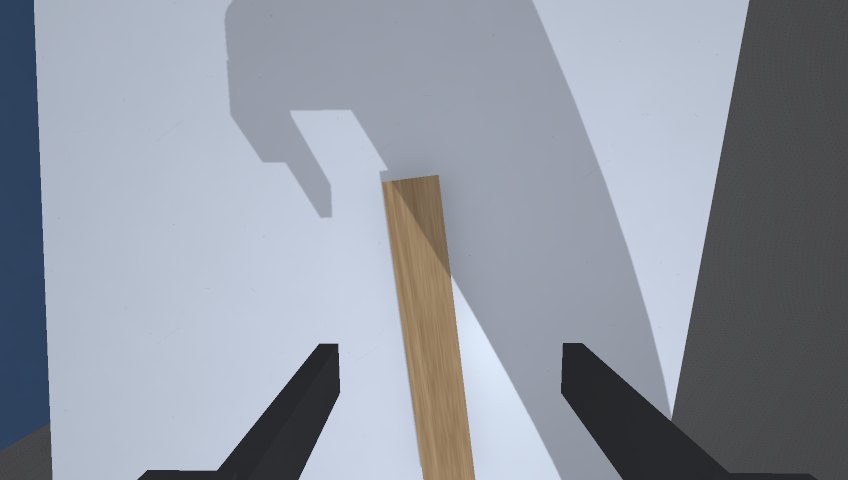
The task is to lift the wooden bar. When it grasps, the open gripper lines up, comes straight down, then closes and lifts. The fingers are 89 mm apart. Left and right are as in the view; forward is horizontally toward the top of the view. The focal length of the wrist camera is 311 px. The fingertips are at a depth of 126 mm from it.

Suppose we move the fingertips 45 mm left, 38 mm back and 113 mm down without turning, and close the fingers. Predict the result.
A finger hits the wooden bar on the way in.
